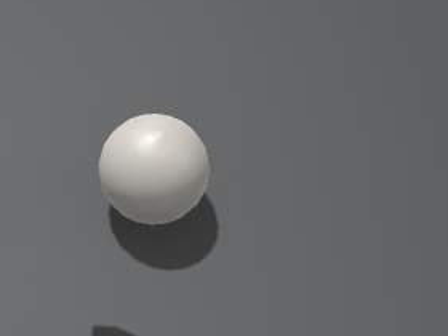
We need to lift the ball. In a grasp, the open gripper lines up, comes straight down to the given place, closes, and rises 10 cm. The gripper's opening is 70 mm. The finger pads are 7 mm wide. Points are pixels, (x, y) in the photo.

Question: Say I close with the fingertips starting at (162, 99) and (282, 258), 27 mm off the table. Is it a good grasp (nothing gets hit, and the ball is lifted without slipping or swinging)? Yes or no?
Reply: No
